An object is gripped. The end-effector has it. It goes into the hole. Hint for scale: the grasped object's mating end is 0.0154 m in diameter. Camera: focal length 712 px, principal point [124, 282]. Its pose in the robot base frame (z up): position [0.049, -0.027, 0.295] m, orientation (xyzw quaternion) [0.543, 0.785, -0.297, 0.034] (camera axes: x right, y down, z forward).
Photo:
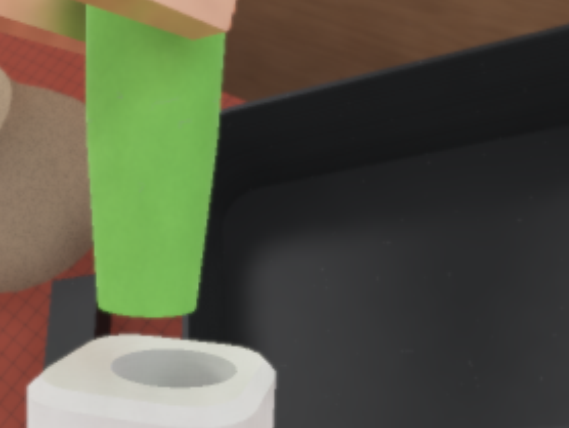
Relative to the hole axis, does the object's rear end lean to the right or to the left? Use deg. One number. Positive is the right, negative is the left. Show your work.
Tip at [146, 305]
30 mm back along its center line: [154, 50]
If it were straight, that would be at [151, 49]
The difference has a component of 3.4 px to the right
At about 8.74 px/mm, that's 3.4 / 8.74 = 0.4 mm
Its rear end leans asin(0.4 / 30) = 1° that way, so its tip points to the left
Answer: 1

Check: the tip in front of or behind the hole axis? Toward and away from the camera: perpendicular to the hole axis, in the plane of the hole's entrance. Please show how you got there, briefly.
Tip at [146, 305], hole at [173, 366]
Gap along the axis ≈ 8.2 mm
Pushed straight in, it lands at [145, 370]
Its miss has a component of 4.2 px toward the viewer
Scale that way ≈ 2.45 px/mm
Offset = 4.2 / 2.45 = 1.7 mm
Answer: In front

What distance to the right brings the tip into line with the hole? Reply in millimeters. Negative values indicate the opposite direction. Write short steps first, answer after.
Tip at [146, 305], hole at [173, 366]
Gap along the axis ≈ 8.2 mm
Pushed straight in, it lands at [145, 370]
Its miss has a component of 27.7 px to the left
Scale that way ≈ 7.97 px/mm
Offset = 27.7 / 7.97 = 3.5 mm
Answer: 3.5

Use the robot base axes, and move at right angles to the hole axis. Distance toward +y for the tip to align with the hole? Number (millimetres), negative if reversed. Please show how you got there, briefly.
Move to the right ≈ 3.5 mm, along [-0.37, 0.86, -0.34]
Move away from the viewer ≈ 1.7 mm, along [-0.45, -0.49, -0.74]
y: 3.5 × 0.86 + 1.7 × -0.49 = 2.2 mm
Answer: 2.2

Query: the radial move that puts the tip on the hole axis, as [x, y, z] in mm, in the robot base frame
[-2.1, 2.1, -2.5]

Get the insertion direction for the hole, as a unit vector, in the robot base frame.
[0.81, 0.12, -0.57]

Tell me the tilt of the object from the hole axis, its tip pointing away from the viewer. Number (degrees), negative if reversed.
0

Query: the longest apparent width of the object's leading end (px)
97 px

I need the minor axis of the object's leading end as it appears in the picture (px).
21 px

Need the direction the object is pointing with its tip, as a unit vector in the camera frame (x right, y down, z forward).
[-0.02, 0.98, 0.18]

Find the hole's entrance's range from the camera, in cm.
9.1 cm

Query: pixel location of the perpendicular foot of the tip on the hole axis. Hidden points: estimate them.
[174, 303]

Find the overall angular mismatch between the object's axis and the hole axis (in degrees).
1 degree
